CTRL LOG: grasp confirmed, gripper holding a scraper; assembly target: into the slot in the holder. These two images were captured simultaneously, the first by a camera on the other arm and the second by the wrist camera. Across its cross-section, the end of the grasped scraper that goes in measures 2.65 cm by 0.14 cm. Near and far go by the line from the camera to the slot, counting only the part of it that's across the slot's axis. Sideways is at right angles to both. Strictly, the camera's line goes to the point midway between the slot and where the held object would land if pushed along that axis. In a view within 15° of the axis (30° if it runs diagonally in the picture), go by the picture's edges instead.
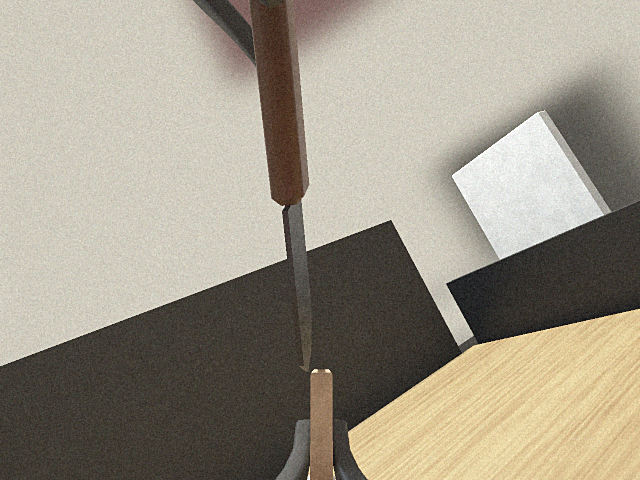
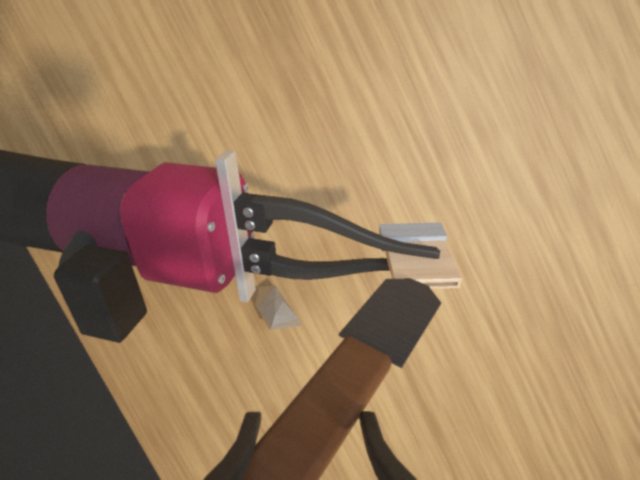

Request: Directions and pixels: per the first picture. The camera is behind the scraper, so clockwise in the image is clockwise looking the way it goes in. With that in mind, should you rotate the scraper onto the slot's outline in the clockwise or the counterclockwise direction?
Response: Rotate it in the counterclockwise direction.
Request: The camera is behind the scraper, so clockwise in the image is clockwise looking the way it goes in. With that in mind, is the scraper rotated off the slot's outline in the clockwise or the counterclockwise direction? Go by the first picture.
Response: It's rotated off in the clockwise direction.
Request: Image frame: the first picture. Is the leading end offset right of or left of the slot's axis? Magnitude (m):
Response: Left, 0.004 m
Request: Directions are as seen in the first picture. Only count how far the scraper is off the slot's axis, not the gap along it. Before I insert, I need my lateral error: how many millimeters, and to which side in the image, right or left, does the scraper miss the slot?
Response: 4 mm, left
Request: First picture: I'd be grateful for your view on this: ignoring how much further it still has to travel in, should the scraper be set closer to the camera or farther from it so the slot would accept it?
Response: farther
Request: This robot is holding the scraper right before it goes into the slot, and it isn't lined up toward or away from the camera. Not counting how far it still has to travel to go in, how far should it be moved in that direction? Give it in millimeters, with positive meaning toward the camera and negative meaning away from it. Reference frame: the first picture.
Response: -5 mm
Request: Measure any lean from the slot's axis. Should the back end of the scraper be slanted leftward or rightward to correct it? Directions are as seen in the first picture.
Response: It should be slanted rightward.
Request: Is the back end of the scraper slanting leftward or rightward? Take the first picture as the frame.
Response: It slants leftward.
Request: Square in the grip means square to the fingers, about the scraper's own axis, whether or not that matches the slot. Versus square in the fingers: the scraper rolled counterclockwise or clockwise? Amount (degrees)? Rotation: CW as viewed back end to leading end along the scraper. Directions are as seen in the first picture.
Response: Clockwise, 4°
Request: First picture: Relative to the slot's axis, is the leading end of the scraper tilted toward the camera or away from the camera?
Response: Away
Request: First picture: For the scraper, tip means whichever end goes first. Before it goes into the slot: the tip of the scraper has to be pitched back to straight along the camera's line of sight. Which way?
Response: Toward the lens
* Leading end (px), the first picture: (308, 362)
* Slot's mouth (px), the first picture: (321, 371)
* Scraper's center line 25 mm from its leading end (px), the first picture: (300, 285)
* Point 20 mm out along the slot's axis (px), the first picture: (321, 305)
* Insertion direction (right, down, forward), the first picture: [0.00, 0.96, -0.29]
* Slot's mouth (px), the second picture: (428, 284)
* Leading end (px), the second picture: (419, 282)
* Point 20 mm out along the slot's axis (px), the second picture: (438, 315)
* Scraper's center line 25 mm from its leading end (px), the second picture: (396, 312)
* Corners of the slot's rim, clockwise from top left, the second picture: (398, 283), (458, 281), (457, 285), (398, 287)
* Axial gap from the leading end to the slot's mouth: 0.003 m
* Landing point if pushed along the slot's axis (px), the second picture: (418, 278)
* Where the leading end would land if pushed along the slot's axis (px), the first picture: (308, 371)
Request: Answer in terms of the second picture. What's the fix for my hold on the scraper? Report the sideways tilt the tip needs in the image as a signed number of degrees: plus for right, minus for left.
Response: -30°
